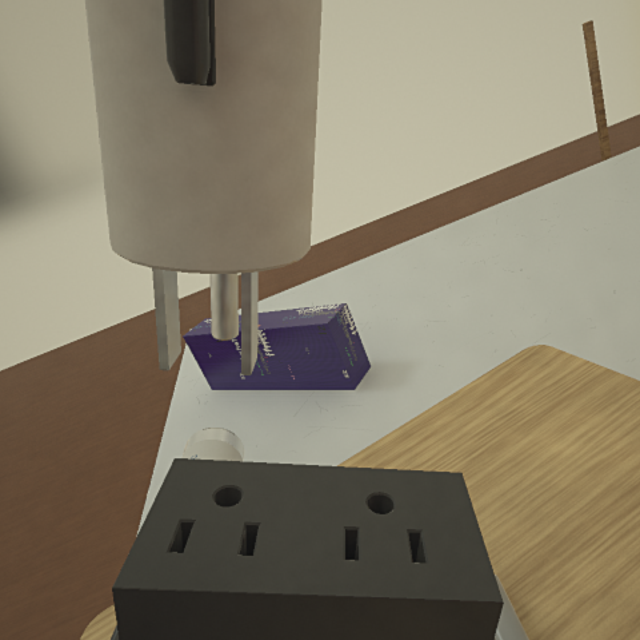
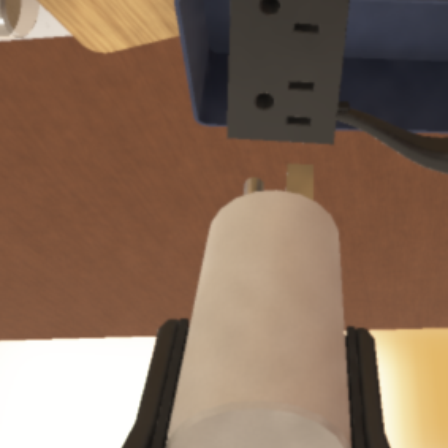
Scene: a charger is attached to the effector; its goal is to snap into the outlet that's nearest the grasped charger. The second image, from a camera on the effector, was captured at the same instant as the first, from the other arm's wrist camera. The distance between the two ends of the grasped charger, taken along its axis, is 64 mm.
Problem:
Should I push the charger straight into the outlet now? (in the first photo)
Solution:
Yes. It's lined up and straight, so push it straight in.
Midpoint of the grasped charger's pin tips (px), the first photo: [217, 350]
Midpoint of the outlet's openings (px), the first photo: [221, 516]
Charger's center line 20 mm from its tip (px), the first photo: [215, 236]
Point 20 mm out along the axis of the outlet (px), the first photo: [219, 432]
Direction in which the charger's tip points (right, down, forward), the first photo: [-0.08, 0.92, 0.38]
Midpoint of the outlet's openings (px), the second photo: [283, 102]
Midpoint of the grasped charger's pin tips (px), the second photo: [277, 185]
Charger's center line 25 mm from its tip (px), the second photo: [272, 265]
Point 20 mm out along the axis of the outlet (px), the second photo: [280, 143]
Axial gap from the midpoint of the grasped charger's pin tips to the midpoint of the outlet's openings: 36.9 mm
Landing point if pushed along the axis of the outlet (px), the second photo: [283, 102]
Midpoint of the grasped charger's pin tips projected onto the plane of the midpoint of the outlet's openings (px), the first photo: [221, 516]
